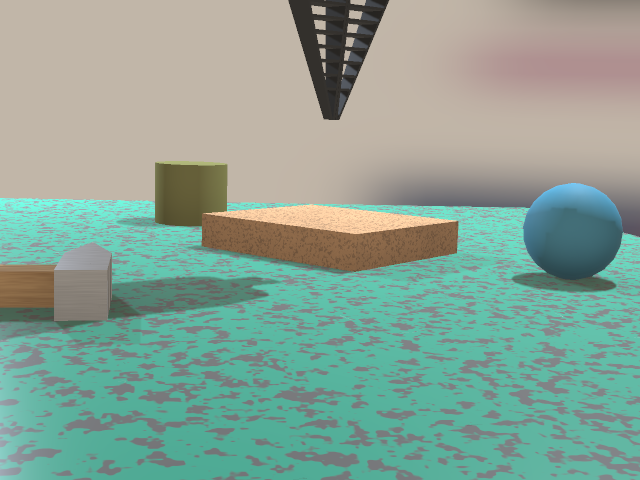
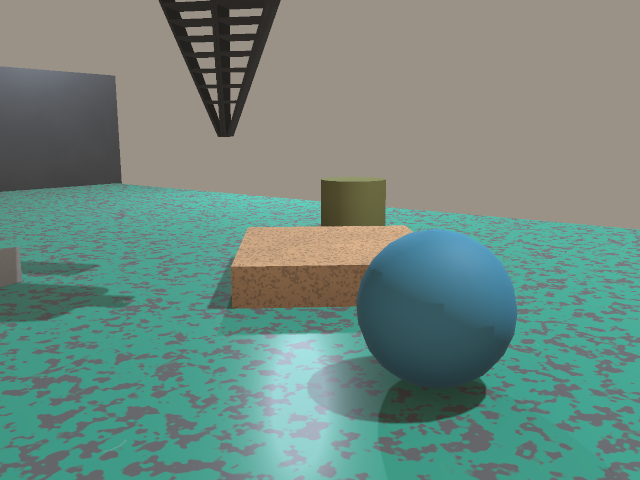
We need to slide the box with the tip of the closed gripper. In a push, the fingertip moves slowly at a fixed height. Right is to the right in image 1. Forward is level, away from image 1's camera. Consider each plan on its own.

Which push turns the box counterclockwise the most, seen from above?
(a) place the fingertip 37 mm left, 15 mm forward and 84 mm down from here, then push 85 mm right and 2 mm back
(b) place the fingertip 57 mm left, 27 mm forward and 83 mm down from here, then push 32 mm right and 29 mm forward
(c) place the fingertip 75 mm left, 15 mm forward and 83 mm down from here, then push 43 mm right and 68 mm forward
(a)

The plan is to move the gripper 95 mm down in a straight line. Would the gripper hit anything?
Yes.

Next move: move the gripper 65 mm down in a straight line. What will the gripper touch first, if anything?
Nothing

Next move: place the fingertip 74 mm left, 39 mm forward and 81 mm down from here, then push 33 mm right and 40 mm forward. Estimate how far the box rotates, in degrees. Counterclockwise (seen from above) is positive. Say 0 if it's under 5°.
-13

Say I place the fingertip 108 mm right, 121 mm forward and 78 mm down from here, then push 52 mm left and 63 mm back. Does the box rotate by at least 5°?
Yes

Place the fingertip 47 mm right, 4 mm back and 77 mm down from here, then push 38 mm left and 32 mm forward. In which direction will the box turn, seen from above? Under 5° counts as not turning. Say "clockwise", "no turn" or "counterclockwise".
clockwise

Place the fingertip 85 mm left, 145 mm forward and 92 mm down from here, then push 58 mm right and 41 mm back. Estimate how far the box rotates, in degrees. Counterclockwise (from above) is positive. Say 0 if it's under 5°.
0

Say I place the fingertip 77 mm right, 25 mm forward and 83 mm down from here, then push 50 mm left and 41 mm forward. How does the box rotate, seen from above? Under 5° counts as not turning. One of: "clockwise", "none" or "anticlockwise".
none

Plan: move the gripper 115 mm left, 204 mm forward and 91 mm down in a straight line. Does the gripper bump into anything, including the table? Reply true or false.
true

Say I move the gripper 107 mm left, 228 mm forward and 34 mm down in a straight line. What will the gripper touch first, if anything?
Nothing
